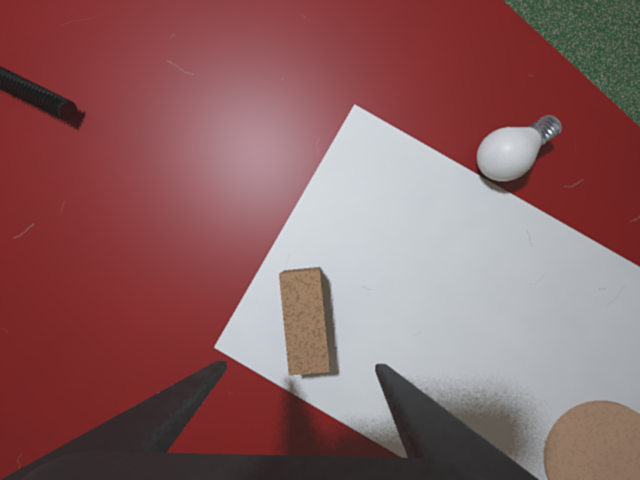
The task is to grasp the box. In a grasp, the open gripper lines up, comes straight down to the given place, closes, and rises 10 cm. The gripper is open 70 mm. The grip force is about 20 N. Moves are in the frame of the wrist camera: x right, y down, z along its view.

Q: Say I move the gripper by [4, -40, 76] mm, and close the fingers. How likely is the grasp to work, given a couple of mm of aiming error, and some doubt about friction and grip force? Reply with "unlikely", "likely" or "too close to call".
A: too close to call

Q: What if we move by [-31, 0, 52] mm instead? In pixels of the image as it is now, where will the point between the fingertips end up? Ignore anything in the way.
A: [257, 334]

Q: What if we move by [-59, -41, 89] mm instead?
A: [229, 265]

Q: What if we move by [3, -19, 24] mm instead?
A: [309, 314]

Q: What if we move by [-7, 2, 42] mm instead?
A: [293, 343]

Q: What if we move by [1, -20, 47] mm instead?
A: [307, 304]

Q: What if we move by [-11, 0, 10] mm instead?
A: [280, 359]

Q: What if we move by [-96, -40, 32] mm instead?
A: [137, 275]

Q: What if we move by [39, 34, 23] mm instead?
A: [374, 414]
